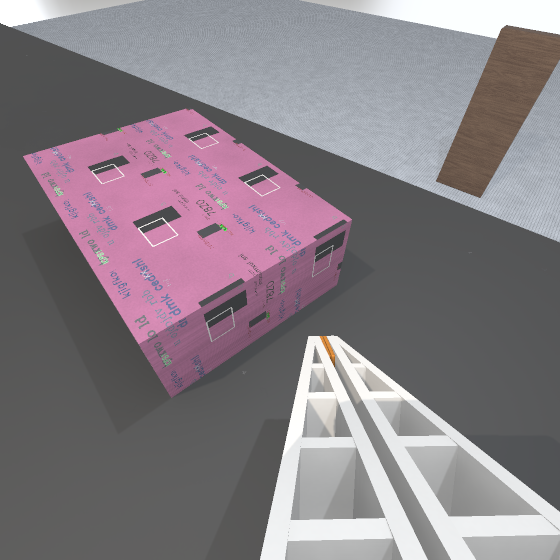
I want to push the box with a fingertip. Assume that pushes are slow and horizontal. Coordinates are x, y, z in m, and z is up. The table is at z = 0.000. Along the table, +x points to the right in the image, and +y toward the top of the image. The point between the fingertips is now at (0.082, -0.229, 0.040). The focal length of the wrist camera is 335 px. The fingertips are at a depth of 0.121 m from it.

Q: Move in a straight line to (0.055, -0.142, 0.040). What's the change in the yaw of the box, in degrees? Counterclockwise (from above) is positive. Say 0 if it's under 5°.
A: 20

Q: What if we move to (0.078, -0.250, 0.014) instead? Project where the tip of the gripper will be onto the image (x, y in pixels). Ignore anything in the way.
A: (307, 437)

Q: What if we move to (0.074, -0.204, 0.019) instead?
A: (294, 326)
